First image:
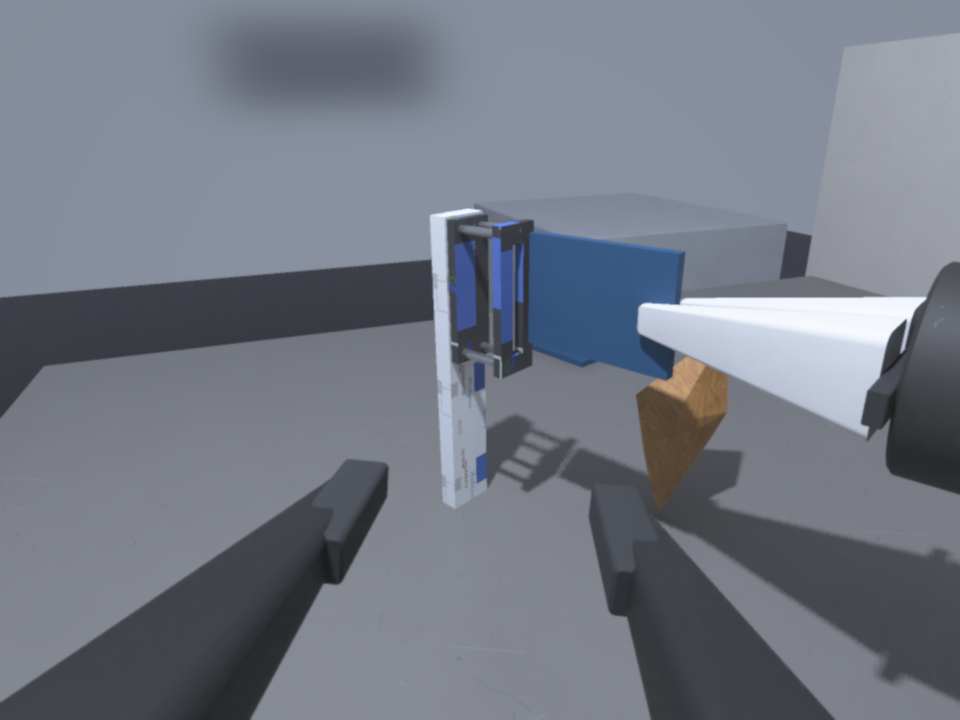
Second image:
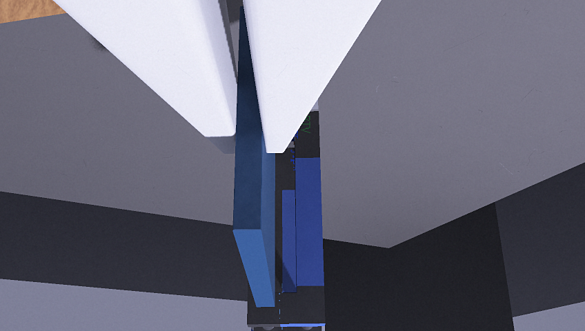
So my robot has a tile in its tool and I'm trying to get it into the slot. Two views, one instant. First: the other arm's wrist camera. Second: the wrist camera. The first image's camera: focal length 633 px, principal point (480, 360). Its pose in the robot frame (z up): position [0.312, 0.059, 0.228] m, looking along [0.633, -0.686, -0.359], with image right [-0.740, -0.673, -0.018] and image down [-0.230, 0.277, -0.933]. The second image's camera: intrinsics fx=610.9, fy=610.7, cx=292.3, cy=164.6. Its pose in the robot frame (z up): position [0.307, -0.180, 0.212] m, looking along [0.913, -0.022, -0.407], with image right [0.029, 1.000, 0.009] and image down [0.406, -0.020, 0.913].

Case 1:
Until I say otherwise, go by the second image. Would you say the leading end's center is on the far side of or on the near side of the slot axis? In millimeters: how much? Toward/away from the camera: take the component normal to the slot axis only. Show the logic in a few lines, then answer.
The second image: leading end at (266, 223), slot at (284, 209)
The first image: leading end at (532, 287), slot at (517, 301)
Let g be the gap along the axis, d the offset away from the second image's camera, and s the offset to the right in the second image
s ≈ -6.8 mm
In the second image it looks -4.3 mm out along the axis: 0.34 g + 0.94 d + 0.04 s = -4.3
In the first image it looks 5.8 mm out along the axis: 0.78 g + 0.27 d - 0.56 s = 5.8
Solving: g = 4.6 mm, d = -6.0 mm
=> near side, 6.0 mm

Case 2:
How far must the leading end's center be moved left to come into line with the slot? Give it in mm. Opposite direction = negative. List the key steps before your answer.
Leading end at (266, 223), slot at (284, 209)
Gap along the axis ≈ 4.6 mm
Pushed straight in, it lands at (267, 227)
Its miss has a component of 19.3 px left
Scale that way ≈ 2.81 px/mm
Offset = 19.3 / 2.81 = 6.9 mm
=> -6.9

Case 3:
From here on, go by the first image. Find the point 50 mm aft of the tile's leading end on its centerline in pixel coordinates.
(615, 305)

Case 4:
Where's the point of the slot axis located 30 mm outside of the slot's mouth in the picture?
(564, 311)

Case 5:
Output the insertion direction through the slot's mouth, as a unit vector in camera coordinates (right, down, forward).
[-0.73, -0.23, 0.65]

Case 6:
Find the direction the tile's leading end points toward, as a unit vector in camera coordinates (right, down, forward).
[-0.73, -0.24, 0.65]

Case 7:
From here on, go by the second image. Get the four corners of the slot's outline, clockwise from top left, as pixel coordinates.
(274, 135), (294, 134), (296, 292), (273, 292)

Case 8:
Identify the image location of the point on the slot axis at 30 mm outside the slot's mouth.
(282, 176)

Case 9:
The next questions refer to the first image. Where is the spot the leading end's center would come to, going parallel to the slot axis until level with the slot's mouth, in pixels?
(525, 286)
